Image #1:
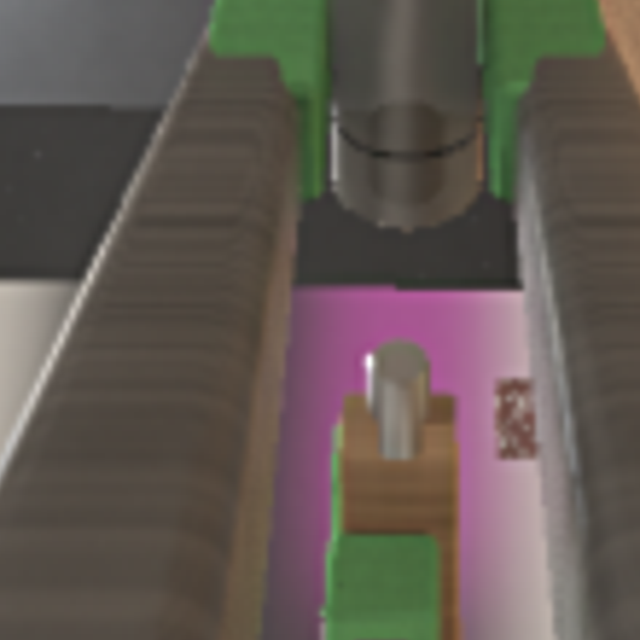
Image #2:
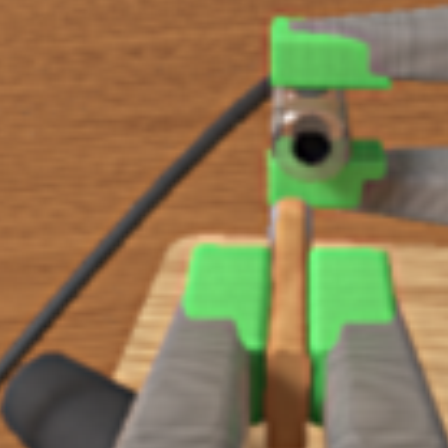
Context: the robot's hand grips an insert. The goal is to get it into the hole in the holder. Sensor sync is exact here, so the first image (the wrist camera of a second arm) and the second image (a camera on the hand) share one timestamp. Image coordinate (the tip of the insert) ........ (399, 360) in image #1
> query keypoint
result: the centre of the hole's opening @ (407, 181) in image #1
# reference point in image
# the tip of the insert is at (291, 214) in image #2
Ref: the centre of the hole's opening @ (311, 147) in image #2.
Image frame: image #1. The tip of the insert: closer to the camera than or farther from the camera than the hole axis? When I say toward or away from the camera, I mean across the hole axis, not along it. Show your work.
Image #1: leading end at (399, 360), hole at (407, 181)
Image #2: leading end at (291, 214), hole at (311, 147)
Let g be the gap along the axis, d the offset away from image #1's camera, and s the offset to the right in image #1
s ≈ -0.6 mm
In image #1 it looks 13.1 mm out along the axis: 0.77 g - 0.64 d = 13.1
In image #2 it looks -2.2 mm across the axis (right is positive): -1.0 d - 0.04 s = -2.2
Solving: g = 18.9 mm, d = 2.2 mm
Final answer: Farther

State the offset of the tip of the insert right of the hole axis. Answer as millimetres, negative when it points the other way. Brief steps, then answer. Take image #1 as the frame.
Leading end at (399, 360), hole at (407, 181)
Gap along the axis ≈ 18.8 mm
Pushed straight in, it lands at (399, 160)
Its miss has a component of 8.2 px left
Scale that way ≈ 14.3 px/mm
Offset = 8.2 / 14.3 = 0.6 mm
Final answer: -0.6
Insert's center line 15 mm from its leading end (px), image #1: (399, 501)
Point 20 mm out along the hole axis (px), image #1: (407, 396)
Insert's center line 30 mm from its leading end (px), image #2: (287, 388)
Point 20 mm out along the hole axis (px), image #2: (312, 225)
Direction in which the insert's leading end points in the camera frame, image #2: [0.03, -0.38, 0.92]
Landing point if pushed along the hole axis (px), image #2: (293, 143)

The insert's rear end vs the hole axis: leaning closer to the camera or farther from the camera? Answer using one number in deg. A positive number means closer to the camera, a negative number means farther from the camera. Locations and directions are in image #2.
0
